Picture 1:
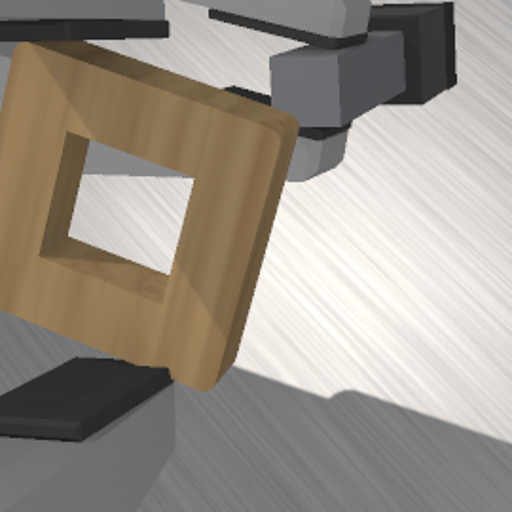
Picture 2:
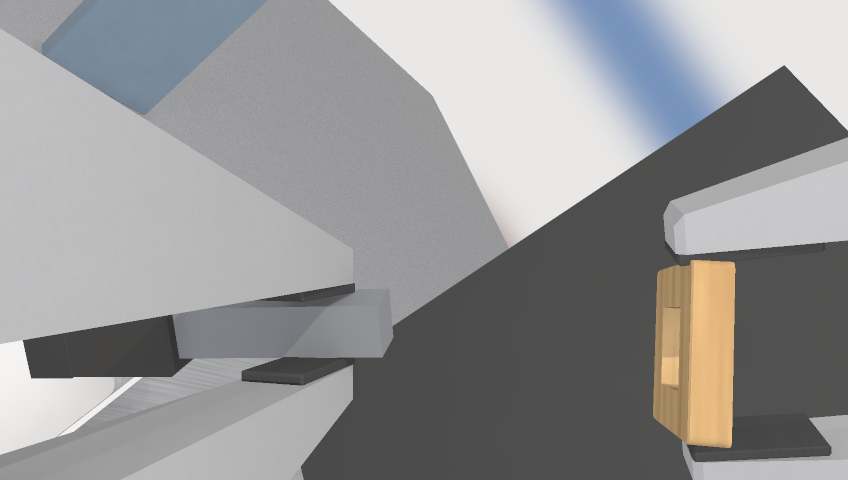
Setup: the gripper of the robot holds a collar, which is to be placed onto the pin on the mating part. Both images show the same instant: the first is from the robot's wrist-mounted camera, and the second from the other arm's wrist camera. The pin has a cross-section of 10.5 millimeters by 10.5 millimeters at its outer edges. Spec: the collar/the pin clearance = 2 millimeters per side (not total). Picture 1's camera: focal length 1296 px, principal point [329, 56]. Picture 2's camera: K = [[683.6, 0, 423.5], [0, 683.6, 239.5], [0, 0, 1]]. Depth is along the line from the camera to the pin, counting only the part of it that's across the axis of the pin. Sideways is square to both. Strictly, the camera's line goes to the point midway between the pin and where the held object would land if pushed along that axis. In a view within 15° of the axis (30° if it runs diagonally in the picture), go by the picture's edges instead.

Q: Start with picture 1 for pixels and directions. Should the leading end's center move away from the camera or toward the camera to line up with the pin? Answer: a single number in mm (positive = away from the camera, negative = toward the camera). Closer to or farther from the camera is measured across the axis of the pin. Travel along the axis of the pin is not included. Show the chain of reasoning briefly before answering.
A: Picture 1: leading end at [141, 199], pin at [304, 91]
Picture 2: leading end at [670, 346], pin at [385, 322]
Let g be the gap along the axis, d the offset away from picture 1's camera, and s the offset downward in picture 1
s ≈ 3.6 mm
In picture 1 it looks 20.8 mm out along the axis: 0.32 g + 0.95 d - 0.03 s = 20.8
In picture 2 it looks 51.9 mm out along the axis: 0.97 g - 0.17 d + 0.16 s = 51.9
Solving: g = 53.6 mm, d = 4.0 mm
So: -4.0

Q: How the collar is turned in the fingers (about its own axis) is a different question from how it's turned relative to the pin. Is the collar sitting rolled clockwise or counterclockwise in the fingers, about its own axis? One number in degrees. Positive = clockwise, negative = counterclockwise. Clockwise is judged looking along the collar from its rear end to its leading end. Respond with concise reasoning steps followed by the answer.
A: Across its leading end, its midline runs from [19, 153] to [267, 246]
Square in the fingers, that would run from [17, 197] to [271, 200]
So it's rolled about 20° clockwise
So: +20

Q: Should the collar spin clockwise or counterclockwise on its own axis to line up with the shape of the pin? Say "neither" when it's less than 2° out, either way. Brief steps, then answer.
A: Across its leading end, its midline runs from [19, 153] to [267, 246]
Matched to the pin, that would run from [17, 197] to [271, 200]
So it's rolled about 20° clockwise
So: Counterclockwise

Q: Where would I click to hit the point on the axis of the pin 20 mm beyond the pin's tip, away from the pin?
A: [259, 111]

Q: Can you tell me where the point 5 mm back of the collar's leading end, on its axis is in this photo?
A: [121, 213]

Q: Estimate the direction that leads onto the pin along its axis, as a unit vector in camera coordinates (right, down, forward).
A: [0.28, -0.10, 0.95]

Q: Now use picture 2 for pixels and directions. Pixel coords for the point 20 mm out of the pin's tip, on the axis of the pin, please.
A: [487, 320]

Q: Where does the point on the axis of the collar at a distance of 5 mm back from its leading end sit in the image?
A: [699, 348]

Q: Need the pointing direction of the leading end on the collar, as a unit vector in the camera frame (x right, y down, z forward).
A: [-0.99, -0.05, 0.15]

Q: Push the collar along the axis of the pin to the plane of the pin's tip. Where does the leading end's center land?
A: [385, 348]

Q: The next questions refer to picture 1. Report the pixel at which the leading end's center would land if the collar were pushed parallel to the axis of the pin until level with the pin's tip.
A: [292, 123]

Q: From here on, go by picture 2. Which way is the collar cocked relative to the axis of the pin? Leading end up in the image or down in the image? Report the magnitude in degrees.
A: Up, 5°

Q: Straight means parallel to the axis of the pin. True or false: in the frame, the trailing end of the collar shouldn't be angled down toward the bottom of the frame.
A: True
